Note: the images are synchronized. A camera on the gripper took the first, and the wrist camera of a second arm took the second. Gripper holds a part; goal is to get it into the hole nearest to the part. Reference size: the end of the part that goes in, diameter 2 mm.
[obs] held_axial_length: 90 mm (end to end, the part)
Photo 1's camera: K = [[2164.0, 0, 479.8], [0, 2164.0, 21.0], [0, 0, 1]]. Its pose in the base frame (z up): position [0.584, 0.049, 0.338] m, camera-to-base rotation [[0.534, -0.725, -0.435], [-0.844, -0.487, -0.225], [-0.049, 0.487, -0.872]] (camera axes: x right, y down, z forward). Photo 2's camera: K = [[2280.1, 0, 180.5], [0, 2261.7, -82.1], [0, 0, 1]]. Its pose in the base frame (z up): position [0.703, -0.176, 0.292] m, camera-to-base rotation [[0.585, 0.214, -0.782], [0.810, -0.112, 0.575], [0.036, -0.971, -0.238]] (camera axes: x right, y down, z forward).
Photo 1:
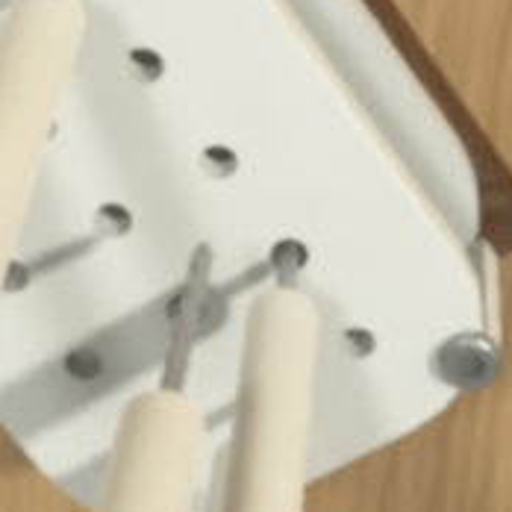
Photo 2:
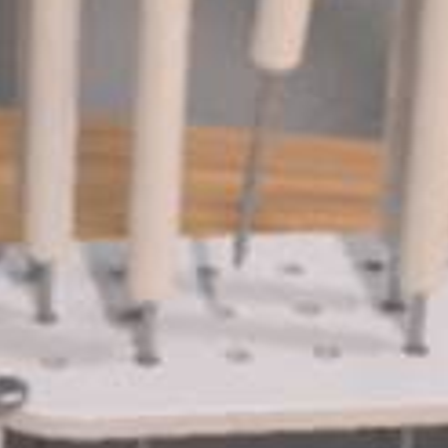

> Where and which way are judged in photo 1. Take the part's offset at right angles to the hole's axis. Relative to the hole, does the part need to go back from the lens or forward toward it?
Forward toward the lens, 1.0 mm.
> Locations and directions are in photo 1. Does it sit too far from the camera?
Yes.
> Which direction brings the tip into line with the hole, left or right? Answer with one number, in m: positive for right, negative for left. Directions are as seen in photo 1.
-0.0002
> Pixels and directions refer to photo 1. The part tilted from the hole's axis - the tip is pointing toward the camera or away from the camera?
Away
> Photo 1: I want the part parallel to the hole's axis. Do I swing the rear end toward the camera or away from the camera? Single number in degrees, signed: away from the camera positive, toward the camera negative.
+6
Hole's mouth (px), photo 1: (218, 162)
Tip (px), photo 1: (206, 240)
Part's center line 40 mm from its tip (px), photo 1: (153, 462)
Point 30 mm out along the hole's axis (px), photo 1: (188, 329)
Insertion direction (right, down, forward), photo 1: [-0.02, -0.45, 0.89]
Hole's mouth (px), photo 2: (237, 355)
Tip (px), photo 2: (235, 272)
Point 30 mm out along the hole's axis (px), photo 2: (249, 169)
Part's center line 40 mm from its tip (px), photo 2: (280, 21)
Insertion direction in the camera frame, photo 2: [-0.05, 0.95, 0.31]
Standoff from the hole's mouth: 0.0134 m
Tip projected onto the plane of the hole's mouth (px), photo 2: (230, 354)
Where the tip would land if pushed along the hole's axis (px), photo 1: (218, 170)
